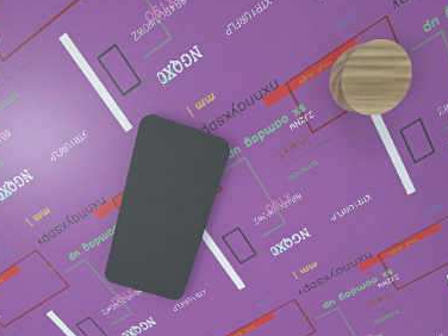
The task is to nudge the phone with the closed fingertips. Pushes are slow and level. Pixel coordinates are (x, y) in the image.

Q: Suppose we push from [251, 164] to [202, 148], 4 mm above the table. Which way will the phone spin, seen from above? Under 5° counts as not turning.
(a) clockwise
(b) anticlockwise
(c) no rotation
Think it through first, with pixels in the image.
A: In the image, it goes mostly left.
The center of mass is at [164, 214].
The push's line passes above the center of mass.
Pushing left, above the center of mass, turns it counterclockwise.
Answer: b
